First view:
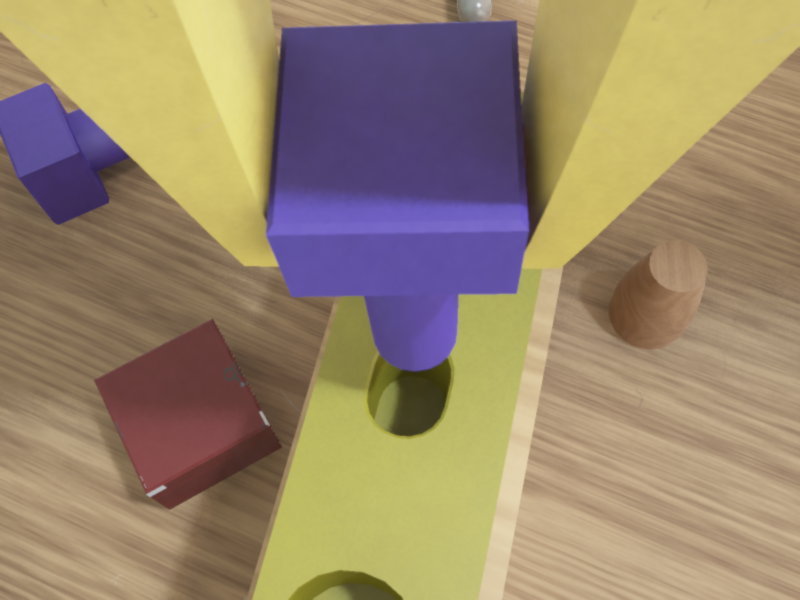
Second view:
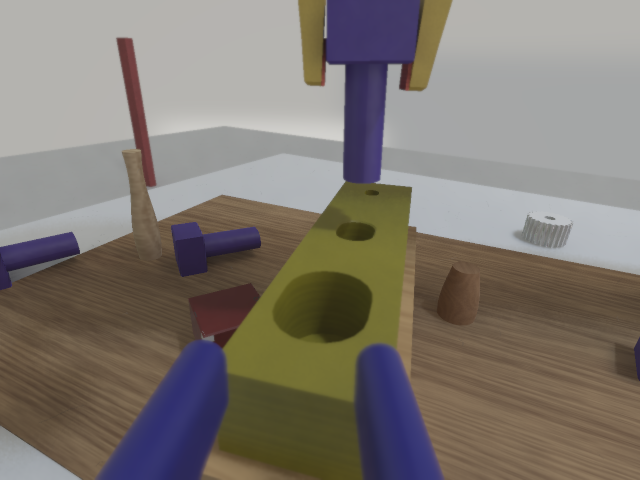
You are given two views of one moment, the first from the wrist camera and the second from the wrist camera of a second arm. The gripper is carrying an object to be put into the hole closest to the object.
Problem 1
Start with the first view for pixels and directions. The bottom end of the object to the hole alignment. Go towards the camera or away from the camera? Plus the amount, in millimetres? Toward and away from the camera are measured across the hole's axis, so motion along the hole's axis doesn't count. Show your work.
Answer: The first view: tip at (415, 316), hole at (409, 384)
The second view: tip at (361, 176), hole at (355, 230)
Let g be the gap along the axis, d the offset away from the first view's camera, and s the offset to the right in the first view
s ≈ 1.2 mm
In the first view it looks 13.6 mm out along the axis: 0.31 g + 0.95 d - 0.01 s = 13.6
In the second view it looks 24.8 mm out along the axis: 0.92 g + 0.39 d + 0.04 s = 24.8
Solving: g = 24.2 mm, d = 6.4 mm
Final answer: towards, 6.4 mm
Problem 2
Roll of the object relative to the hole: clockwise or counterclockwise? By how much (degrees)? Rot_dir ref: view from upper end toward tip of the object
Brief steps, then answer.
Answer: Across its tip, its midline runs from (373, 317) to (457, 316)
Matched to the hole, that would run from (374, 308) to (456, 325)
So it's rolled about 13° counterclockwise
Final answer: counterclockwise, 13°
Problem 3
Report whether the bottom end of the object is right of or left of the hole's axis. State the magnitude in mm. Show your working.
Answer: Tip at (415, 316), hole at (409, 384)
Gap along the axis ≈ 24.2 mm
Pushed straight in, it lands at (414, 357)
Its miss has a component of 5.3 px right
Scale that way ≈ 4.43 px/mm
Offset = 5.3 / 4.43 = 1.2 mm
Final answer: right, 1.2 mm
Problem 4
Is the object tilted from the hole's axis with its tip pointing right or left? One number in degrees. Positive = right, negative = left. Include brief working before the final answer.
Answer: Tip at (415, 316)
50 mm back along its center line: (403, 189)
If it were straight, that would be at (416, 187)
The difference has a component of 12.9 px left
At about 6.8 px/mm, that's 12.9 / 6.8 = 1.9 mm
Its upper end leans asin(1.9 / 50) = 2° that way, so its tip points right
Final answer: 2
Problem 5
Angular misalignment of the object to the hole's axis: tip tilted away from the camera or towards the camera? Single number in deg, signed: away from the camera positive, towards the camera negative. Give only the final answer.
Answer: 0
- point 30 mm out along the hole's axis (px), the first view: (408, 336)
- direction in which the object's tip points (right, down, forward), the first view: [0.06, 0.39, 0.92]
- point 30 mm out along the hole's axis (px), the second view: (360, 167)
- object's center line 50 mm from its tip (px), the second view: (366, 55)
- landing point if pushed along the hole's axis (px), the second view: (357, 224)
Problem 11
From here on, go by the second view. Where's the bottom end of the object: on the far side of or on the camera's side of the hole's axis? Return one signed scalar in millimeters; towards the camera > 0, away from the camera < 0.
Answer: -6.6
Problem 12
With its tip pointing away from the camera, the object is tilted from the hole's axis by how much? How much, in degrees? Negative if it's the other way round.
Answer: 1
